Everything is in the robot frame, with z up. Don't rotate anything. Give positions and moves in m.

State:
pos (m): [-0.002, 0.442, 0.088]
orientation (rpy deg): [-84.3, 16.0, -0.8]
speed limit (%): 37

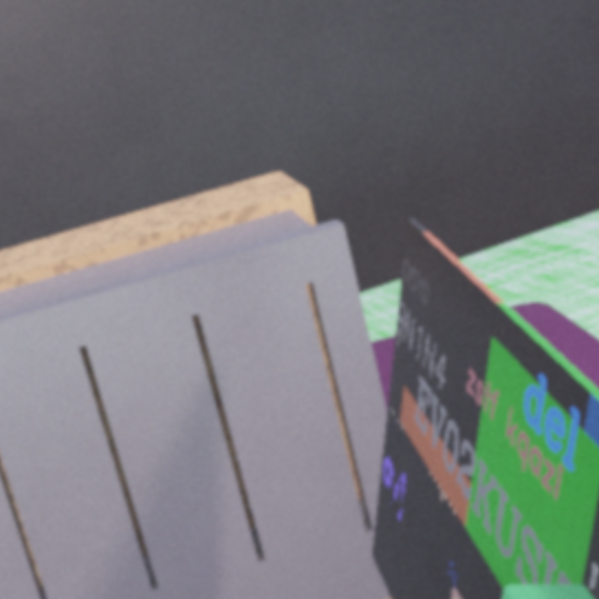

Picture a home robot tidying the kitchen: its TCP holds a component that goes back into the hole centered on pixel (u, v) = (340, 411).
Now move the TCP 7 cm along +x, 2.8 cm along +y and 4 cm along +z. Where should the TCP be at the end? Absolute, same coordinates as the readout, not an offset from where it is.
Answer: [0.068, 0.470, 0.128]
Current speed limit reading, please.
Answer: 37%
